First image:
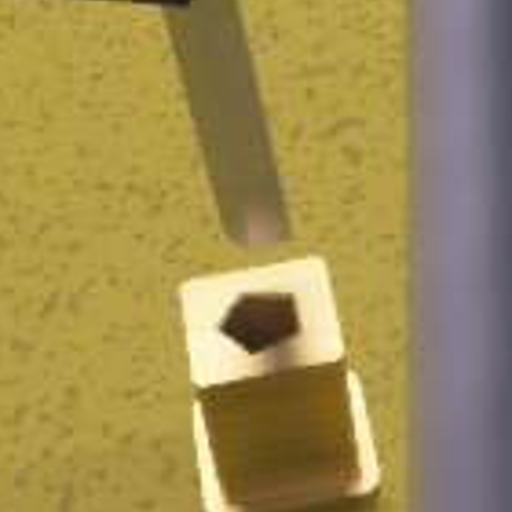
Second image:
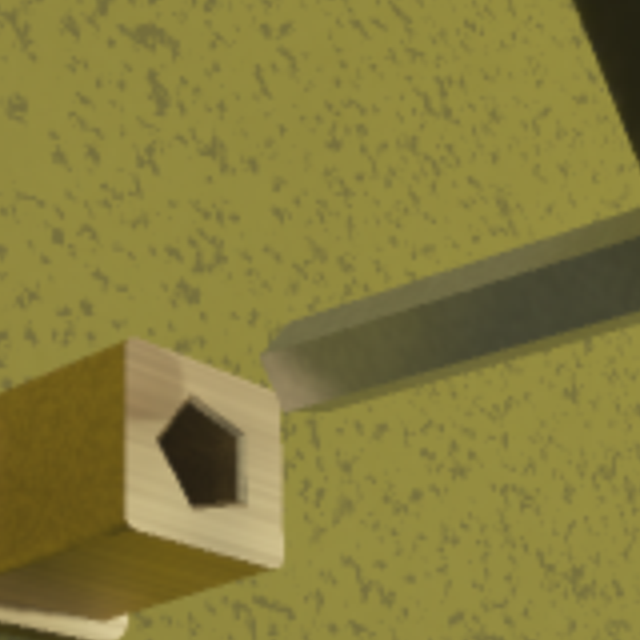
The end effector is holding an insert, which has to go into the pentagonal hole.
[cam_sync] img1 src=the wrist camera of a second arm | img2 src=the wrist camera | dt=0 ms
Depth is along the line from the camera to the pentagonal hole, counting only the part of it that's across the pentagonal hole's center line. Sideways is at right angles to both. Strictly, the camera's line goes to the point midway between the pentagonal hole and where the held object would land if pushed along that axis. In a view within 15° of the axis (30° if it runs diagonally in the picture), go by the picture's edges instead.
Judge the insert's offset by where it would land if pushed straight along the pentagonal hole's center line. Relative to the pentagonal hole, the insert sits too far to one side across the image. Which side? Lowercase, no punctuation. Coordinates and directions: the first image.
right
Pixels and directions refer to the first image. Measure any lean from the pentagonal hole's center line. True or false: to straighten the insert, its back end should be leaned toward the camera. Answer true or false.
false
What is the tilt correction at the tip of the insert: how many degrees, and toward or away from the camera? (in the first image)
5° toward the camera
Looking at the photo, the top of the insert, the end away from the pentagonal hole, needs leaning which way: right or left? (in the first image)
right
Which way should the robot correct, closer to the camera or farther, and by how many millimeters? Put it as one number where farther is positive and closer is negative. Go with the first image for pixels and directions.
-6 mm
